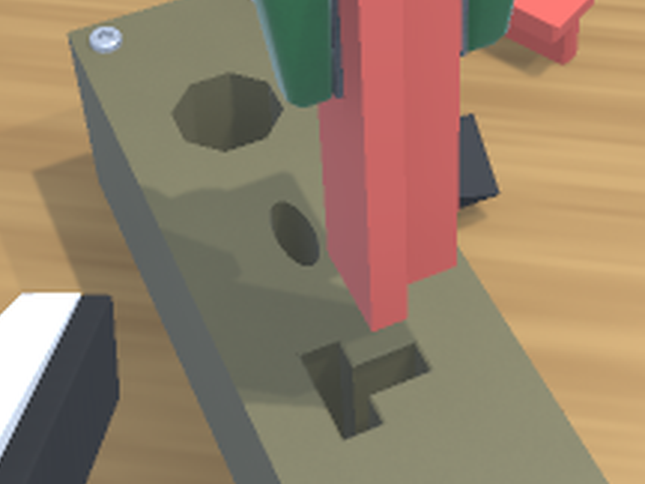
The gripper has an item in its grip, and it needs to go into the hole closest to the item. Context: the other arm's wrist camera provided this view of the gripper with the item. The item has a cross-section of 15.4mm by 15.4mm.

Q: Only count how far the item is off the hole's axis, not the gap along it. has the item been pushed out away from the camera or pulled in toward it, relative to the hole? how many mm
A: pushed out away from the camera, 4.0 mm
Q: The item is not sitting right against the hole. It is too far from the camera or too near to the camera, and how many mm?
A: Too far from the camera, by 4.0 mm.
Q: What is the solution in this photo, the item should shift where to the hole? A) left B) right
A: A
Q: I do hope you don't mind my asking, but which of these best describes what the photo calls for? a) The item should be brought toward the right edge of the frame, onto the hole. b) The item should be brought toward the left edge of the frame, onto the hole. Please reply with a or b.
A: b
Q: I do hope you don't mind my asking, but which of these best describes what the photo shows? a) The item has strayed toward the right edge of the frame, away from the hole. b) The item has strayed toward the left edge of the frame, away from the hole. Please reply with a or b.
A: a
